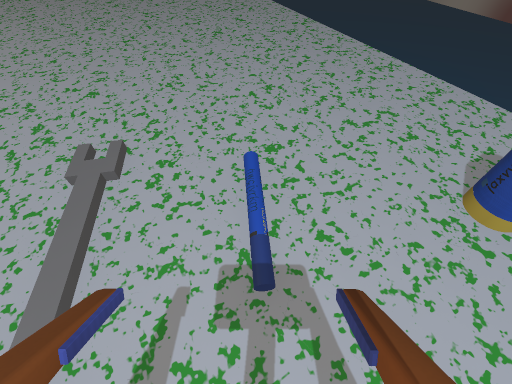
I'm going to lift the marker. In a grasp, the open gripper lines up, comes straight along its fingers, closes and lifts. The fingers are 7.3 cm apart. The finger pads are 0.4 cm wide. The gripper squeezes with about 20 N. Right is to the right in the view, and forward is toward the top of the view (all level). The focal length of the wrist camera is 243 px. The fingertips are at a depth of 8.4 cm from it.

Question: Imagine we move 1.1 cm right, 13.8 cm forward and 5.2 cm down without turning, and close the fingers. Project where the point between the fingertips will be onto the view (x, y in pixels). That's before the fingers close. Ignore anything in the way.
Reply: [258, 146]

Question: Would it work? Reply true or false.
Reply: false

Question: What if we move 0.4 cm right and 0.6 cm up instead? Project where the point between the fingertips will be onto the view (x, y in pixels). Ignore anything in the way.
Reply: [239, 287]

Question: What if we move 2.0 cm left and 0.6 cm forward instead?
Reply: [174, 276]

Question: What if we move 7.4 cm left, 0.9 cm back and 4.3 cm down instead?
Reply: [77, 343]

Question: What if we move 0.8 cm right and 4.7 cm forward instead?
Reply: [252, 189]

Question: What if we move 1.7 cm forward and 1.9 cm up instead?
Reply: [227, 223]

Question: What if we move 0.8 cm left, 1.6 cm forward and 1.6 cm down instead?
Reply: [218, 266]

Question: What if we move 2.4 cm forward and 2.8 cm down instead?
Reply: [238, 259]

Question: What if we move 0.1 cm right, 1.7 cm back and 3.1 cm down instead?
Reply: [236, 359]
